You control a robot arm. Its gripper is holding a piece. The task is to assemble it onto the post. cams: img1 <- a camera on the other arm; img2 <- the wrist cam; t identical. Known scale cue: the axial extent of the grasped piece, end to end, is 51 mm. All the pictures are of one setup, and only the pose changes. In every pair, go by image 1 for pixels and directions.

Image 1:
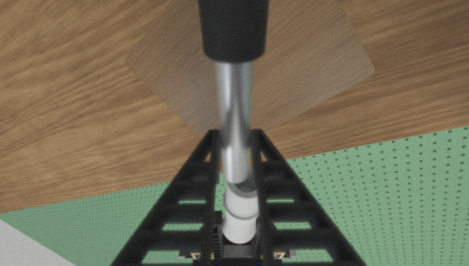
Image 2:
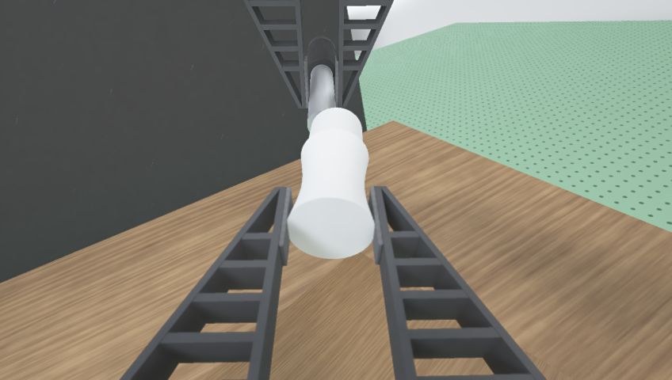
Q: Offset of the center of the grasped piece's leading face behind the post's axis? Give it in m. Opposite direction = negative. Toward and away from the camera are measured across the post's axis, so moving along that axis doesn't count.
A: -0.0002
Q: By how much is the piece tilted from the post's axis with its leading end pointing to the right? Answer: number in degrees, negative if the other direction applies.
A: 4
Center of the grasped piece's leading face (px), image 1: [246, 180]

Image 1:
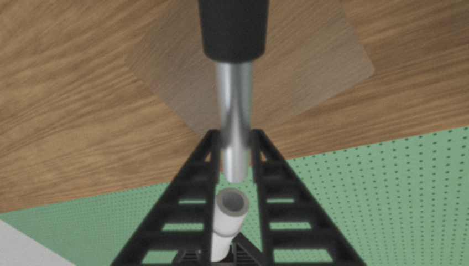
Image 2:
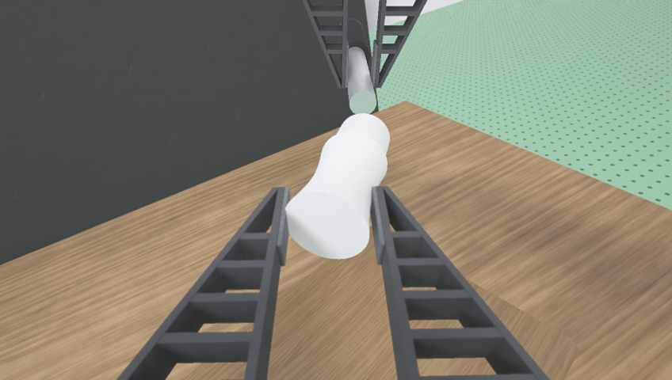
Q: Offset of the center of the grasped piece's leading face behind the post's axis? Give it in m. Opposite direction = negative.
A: 0.0005
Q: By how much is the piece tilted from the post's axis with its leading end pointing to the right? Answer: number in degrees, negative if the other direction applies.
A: 16
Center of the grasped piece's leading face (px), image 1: [233, 201]
